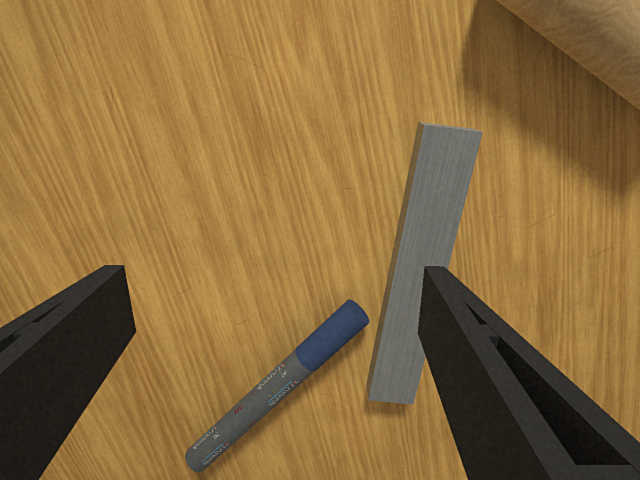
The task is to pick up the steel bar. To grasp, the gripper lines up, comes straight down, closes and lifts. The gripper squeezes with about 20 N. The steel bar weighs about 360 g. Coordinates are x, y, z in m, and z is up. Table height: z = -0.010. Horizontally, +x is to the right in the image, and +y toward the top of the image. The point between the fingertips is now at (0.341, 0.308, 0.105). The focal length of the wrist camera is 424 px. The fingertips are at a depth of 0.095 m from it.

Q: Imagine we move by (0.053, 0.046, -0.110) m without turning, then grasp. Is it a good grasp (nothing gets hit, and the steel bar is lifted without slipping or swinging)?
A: No

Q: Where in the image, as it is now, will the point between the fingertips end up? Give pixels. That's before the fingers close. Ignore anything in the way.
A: (421, 75)

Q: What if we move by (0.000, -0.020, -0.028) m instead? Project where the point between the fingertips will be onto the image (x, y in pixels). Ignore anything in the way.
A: (287, 312)

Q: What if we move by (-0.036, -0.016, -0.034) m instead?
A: (174, 291)

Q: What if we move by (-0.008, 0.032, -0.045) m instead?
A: (258, 129)

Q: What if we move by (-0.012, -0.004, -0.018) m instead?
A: (238, 278)
